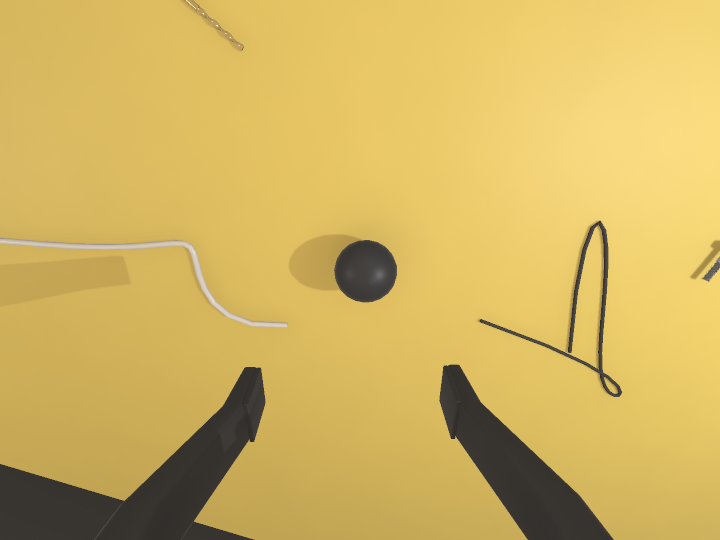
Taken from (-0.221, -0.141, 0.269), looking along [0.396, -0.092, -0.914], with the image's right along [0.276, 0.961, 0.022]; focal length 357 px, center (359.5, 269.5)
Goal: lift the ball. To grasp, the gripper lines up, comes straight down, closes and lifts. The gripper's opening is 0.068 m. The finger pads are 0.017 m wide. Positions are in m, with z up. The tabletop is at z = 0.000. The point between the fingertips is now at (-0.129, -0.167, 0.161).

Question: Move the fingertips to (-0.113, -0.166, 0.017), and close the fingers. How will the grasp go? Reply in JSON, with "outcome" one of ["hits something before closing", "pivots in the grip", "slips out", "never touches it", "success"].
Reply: {"outcome": "success"}
